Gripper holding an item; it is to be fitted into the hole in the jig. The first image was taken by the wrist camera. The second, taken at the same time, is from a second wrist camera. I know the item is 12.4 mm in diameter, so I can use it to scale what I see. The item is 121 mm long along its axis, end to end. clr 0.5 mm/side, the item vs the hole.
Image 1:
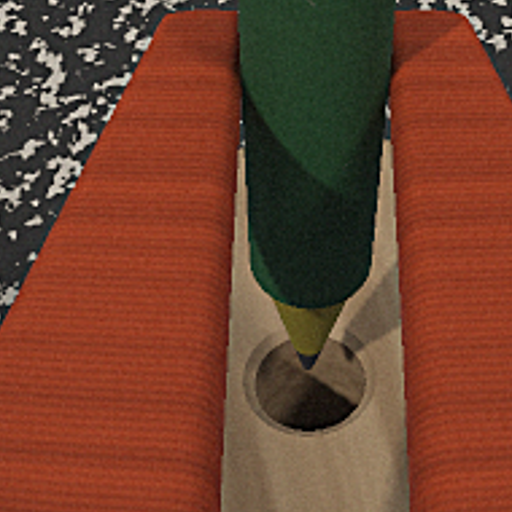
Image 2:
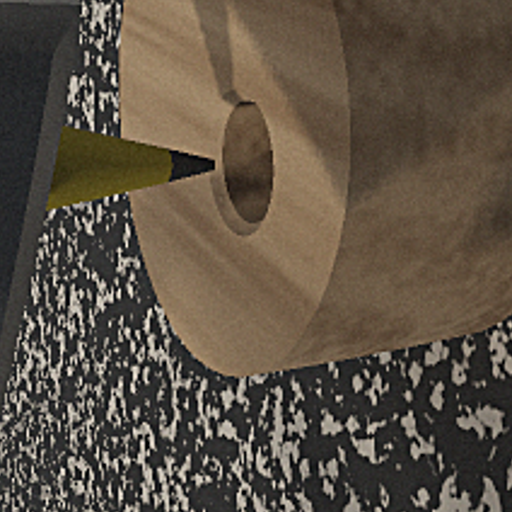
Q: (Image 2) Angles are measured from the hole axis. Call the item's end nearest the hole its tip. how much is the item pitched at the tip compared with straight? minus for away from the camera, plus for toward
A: -2.5°
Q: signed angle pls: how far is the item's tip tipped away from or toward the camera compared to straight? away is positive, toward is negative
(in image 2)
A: +2.5°
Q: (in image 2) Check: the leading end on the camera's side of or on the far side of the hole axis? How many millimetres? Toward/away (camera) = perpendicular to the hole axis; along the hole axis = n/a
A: 0 mm
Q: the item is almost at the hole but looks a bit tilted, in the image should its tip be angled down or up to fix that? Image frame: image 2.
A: its tip should be angled up.
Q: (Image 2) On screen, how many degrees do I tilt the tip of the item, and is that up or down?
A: 3.7°, up
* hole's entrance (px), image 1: (309, 377)
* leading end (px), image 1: (308, 365)
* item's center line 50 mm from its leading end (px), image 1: (314, 87)
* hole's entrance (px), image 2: (238, 162)
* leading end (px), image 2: (212, 165)
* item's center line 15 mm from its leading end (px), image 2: (86, 166)
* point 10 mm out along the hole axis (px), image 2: (157, 170)
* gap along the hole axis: 3 mm
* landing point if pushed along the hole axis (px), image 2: (239, 162)
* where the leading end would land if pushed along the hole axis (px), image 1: (309, 377)
